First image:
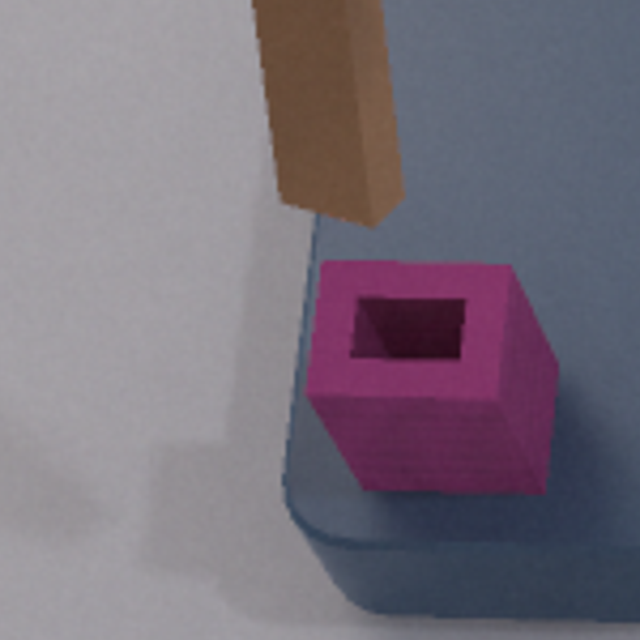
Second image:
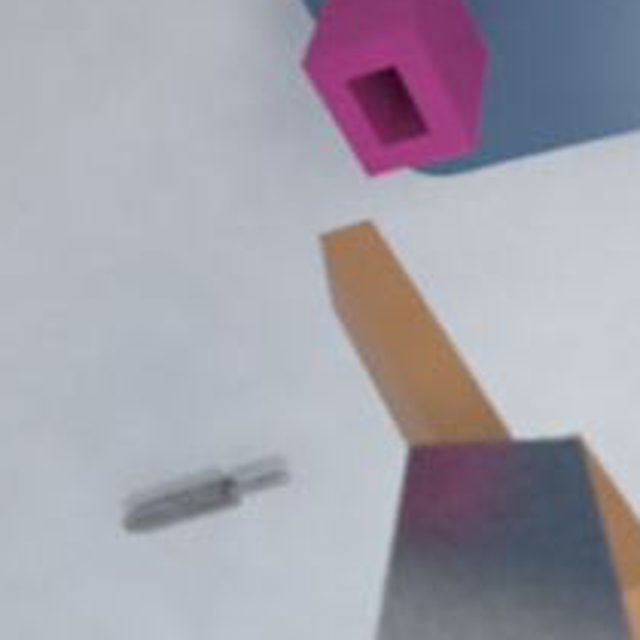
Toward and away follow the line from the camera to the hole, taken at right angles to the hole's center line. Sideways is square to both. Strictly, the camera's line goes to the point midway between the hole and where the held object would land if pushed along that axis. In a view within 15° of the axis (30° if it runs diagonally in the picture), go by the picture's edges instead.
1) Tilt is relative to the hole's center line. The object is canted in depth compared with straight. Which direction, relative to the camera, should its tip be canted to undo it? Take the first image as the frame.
Away from the camera
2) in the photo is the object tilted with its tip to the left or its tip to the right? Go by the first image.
left
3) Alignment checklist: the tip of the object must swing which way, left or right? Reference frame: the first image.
right
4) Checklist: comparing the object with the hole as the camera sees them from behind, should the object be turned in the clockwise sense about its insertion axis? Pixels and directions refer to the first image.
No
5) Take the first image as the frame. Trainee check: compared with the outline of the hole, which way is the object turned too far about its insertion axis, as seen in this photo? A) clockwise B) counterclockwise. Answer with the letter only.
A
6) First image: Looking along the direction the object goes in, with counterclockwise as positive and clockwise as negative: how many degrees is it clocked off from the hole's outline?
-19°
